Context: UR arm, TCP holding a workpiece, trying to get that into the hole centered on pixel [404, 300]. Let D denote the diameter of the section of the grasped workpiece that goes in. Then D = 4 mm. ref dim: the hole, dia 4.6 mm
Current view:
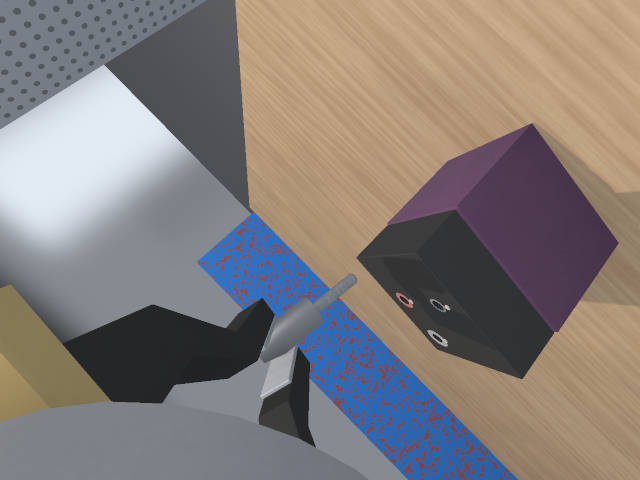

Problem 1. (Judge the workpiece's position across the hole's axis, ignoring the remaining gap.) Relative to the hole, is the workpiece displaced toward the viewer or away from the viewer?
Toward the viewer
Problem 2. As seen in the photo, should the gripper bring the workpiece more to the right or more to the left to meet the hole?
It should bring it more to the right.
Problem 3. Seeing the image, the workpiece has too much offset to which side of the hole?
The left
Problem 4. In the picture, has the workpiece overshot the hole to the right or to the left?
It has overshot to the left.
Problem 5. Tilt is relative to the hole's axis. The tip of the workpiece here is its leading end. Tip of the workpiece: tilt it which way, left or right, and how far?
7° to the left
